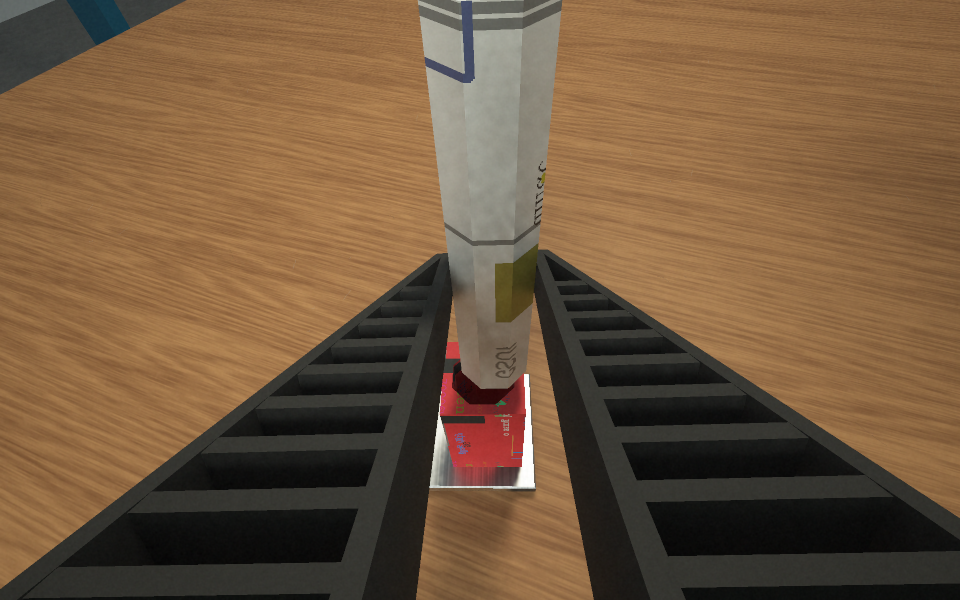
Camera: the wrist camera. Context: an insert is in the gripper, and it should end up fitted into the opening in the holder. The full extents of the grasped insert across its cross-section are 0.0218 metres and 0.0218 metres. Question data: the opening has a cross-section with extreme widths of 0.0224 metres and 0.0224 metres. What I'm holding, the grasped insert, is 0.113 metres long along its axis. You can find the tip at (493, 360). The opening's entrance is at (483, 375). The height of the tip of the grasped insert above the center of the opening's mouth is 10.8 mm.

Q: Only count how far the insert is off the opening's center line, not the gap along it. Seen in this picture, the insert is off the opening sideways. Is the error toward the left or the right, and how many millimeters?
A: Toward the right, 4 mm
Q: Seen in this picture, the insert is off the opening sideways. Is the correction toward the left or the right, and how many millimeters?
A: Toward the left, 4 mm
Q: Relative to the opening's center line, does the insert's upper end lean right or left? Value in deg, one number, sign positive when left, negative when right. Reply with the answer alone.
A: -1
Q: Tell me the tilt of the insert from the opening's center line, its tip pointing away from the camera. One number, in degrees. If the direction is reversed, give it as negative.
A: 0
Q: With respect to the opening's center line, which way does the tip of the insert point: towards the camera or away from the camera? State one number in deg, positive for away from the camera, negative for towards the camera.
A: 0
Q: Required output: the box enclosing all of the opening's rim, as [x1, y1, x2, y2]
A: [452, 349, 514, 404]
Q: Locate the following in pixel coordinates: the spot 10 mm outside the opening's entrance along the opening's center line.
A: (482, 361)
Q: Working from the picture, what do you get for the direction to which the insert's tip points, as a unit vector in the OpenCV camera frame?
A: [0.03, 0.63, 0.78]
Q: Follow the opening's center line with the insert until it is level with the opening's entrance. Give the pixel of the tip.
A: (494, 375)
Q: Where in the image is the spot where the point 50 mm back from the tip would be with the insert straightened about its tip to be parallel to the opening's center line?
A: (489, 259)
